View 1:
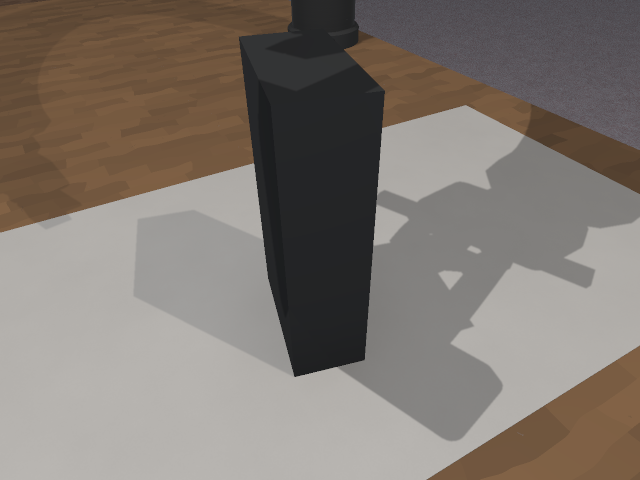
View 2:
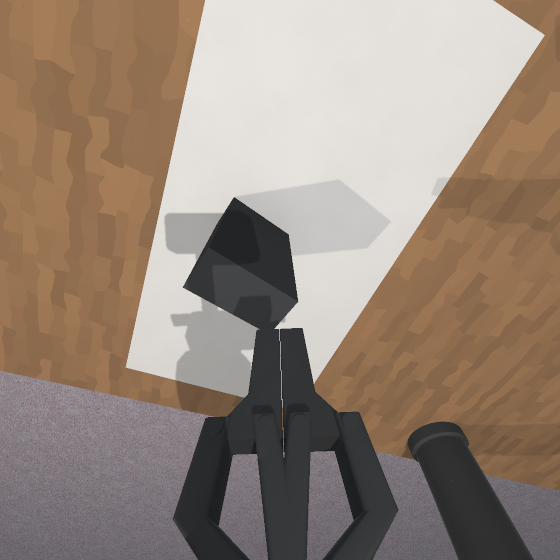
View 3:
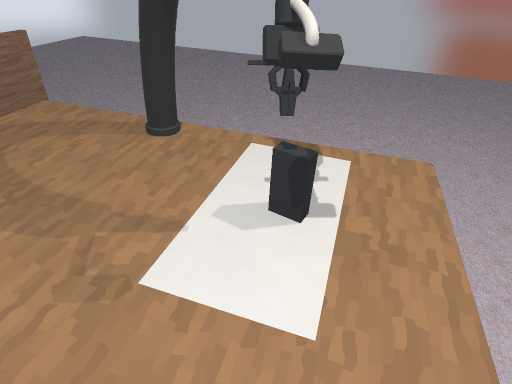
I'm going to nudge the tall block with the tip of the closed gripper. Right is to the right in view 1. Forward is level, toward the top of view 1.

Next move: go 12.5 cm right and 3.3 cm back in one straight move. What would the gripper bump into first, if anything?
Nothing
